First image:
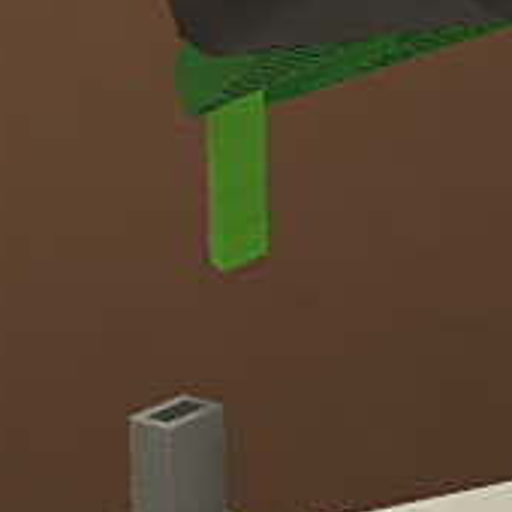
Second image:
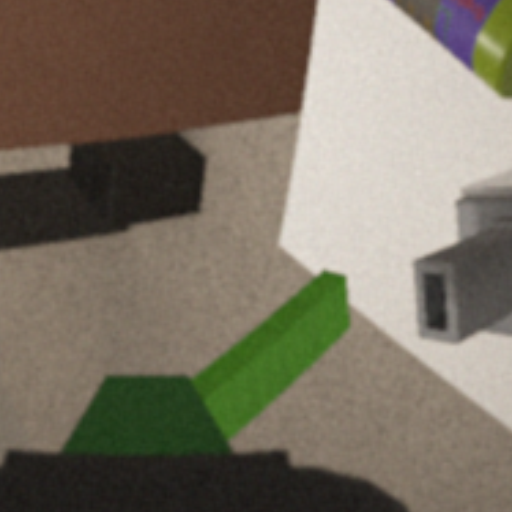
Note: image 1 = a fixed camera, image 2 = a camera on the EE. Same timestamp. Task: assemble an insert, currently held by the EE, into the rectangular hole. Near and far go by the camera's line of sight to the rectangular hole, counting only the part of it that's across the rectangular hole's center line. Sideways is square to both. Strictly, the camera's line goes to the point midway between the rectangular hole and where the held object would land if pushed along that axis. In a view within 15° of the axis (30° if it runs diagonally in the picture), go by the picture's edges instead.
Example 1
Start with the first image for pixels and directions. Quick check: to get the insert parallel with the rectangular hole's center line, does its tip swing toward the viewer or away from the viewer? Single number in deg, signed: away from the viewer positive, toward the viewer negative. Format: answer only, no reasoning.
-20
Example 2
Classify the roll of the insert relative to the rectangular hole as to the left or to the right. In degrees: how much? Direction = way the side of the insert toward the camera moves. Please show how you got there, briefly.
Across its tip, its midline runs from [216, 268] to [259, 249]
Matched to the rectangular hole, that would run from [221, 271] to [255, 246]
So it's rolled about 15° to the left
Answer: 15° left
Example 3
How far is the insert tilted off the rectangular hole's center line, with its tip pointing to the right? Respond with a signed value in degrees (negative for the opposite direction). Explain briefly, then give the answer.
Tip at [238, 258]
50 mm back along its center line: [235, 109]
If it were straight, that would be at [235, 87]
The difference has a component of 1.6 px to the left
At about 3.59 px/mm, that's 1.6 / 3.59 = 0.4 mm
Its tail end leans asin(0.4 / 50) = 0° that way
Answer: 0
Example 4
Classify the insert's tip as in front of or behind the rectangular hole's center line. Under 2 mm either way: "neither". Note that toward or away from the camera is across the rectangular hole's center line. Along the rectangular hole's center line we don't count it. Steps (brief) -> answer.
The first image: tip at [238, 258], rectangular hole at [176, 411]
The second image: tip at [338, 297], rectangular hole at [435, 302]
Let g be the gap along the axis, d the offset away from the first image's camera, and s the offset to the right in the first image
s ≈ 18.8 mm
In the first image it looks 42.7 mm out along the axis: 0.94 g + 0.34 d - 0.01 s = 42.7
In the second image it looks -10.2 mm across the axis (down is positive): -0.96 d - 0.27 s = -10.2
Solving: g = 43.7 mm, d = 5.3 mm
Answer: behind
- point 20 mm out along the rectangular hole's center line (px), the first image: [174, 344]
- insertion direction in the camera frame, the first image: [0.02, 0.98, 0.18]
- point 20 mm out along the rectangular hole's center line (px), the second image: [384, 324]
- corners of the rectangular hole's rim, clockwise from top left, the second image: [422, 271], [444, 274], [448, 332], [426, 328]
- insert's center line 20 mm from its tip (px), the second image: [285, 346]
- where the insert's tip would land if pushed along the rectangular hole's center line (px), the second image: [460, 249]
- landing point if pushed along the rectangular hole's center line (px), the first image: [241, 403]
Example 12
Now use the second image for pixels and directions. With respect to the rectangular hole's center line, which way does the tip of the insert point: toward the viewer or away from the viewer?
away
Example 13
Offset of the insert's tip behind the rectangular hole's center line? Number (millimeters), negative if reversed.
-16.3
